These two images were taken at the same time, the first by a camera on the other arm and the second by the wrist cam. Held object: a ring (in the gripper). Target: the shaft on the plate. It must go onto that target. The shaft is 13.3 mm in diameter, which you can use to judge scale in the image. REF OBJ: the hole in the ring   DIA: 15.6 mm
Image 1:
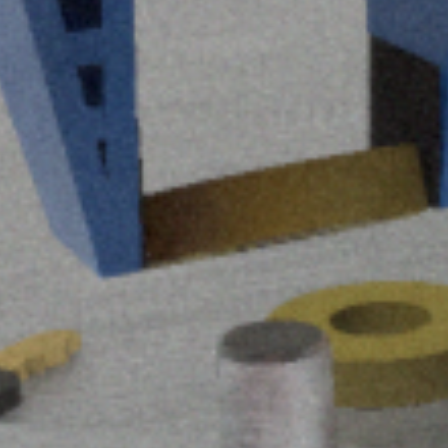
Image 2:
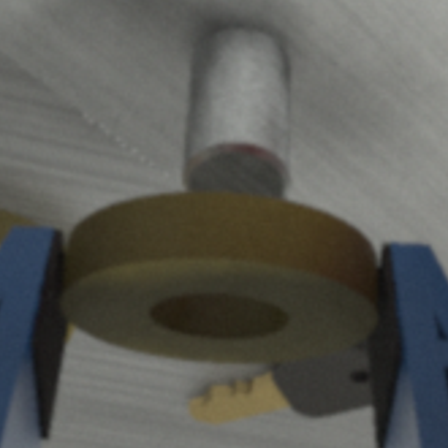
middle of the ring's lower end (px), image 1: (275, 242)
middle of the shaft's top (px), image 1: (271, 336)
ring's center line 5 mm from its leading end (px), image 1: (266, 199)
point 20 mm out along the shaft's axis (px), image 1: (259, 167)
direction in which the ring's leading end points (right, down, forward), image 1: [0.20, 0.98, 0.04]
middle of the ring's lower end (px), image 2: (223, 255)
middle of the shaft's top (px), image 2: (236, 187)
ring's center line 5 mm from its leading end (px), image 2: (220, 296)
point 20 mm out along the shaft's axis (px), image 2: (232, 317)
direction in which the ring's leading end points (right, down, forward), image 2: [0.03, -0.89, 0.45]
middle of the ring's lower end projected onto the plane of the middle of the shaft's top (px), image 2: (226, 186)
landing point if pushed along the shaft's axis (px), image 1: (281, 334)

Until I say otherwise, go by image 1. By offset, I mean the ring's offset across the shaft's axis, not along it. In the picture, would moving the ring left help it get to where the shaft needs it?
Yes

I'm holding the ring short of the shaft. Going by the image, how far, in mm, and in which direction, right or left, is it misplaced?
1.2 mm, right

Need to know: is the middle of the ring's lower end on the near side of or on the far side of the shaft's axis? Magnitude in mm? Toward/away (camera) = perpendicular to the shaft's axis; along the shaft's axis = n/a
far side, 0.5 mm

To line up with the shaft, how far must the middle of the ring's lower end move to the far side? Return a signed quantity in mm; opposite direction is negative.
-0.5

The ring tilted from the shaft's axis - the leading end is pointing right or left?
right

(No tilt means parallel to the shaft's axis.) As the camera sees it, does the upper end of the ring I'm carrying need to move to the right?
Yes

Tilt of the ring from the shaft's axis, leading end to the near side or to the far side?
near side

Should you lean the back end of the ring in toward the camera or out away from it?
toward
